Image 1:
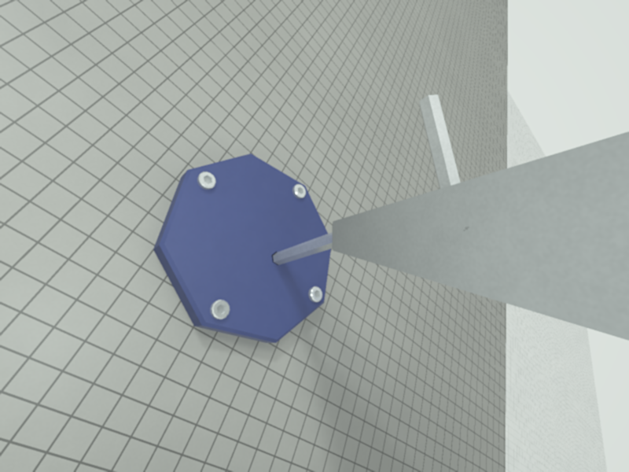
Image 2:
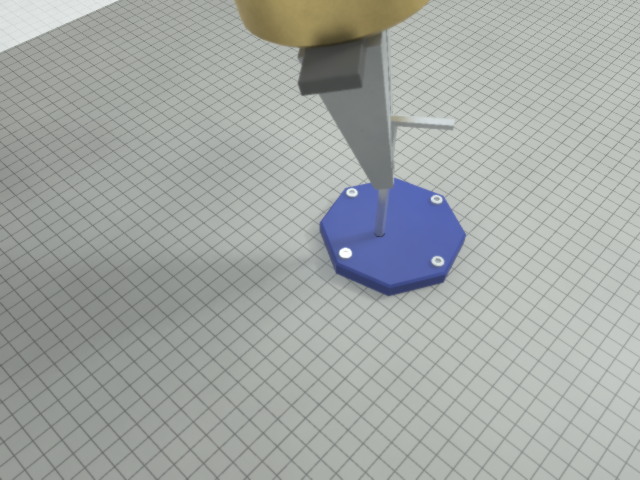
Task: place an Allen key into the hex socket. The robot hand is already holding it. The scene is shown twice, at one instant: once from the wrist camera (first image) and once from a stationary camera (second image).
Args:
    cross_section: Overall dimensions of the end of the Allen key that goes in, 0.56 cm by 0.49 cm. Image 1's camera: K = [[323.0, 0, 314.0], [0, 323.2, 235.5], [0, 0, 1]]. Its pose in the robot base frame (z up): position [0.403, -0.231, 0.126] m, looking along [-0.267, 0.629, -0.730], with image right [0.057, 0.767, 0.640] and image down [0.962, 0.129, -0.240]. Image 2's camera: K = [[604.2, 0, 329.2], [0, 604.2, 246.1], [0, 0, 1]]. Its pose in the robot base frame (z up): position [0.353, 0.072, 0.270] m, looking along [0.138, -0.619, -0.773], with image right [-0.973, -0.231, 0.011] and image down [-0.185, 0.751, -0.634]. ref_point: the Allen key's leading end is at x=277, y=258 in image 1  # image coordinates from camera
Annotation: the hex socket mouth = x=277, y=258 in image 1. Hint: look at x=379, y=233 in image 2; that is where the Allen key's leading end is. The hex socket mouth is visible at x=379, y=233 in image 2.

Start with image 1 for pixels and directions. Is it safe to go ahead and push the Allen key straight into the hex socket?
Yes. It's lined up and straight, so slide it straight in.
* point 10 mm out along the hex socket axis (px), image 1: x=290, y=253
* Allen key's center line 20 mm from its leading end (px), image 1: x=305, y=249
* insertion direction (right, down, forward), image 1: [-0.64, 0.24, 0.73]
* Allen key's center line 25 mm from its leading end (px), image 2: x=382, y=203
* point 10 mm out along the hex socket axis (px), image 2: x=380, y=221
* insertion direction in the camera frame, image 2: [-0.01, 0.63, 0.77]
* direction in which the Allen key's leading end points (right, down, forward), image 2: [-0.01, 0.63, 0.77]
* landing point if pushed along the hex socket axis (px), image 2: x=379, y=233
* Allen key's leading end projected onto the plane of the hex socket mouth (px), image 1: x=277, y=258
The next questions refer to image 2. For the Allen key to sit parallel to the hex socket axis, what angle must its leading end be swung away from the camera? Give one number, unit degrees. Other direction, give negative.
0
